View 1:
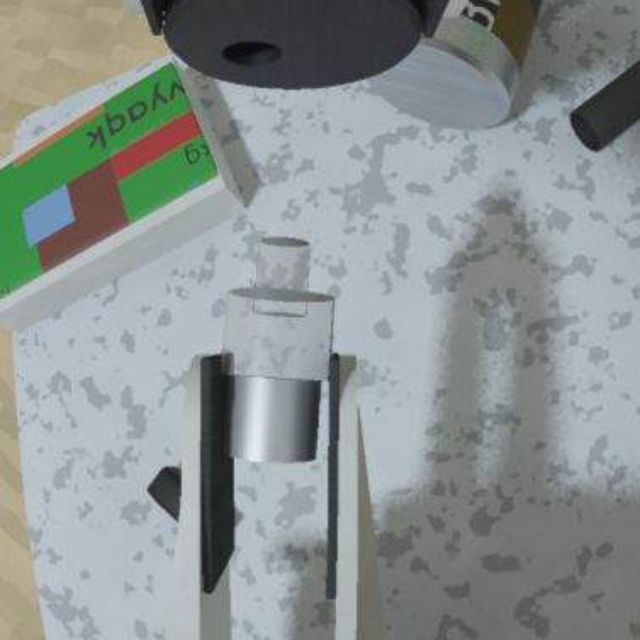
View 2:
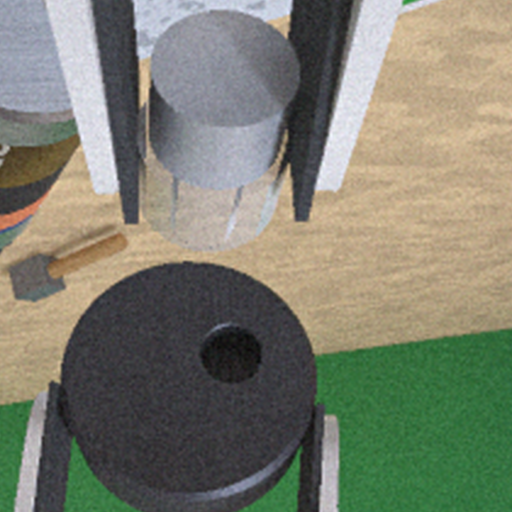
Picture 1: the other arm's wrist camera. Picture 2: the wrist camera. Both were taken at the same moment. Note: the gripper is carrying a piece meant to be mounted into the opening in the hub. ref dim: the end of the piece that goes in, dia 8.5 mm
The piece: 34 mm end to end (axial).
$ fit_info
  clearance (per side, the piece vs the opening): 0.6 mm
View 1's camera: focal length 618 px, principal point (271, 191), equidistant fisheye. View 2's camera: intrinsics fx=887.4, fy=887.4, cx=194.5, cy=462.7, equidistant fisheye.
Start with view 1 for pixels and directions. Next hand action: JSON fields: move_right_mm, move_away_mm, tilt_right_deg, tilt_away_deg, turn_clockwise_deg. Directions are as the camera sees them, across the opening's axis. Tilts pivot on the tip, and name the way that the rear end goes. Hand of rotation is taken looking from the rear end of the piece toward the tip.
{"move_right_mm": -5.3, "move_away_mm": -6.1, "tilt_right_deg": 4, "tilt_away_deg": 4, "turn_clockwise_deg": 0}
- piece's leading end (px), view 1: (284, 242)
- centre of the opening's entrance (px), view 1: (252, 55)
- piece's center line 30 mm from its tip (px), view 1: (271, 429)
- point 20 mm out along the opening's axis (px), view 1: (251, 173)
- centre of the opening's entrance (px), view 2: (231, 352)
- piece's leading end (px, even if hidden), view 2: (202, 220)
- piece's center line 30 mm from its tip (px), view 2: (221, 90)
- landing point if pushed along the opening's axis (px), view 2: (202, 315)
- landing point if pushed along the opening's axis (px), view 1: (283, 70)
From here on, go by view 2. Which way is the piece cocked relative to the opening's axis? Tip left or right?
left
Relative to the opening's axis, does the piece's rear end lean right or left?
right
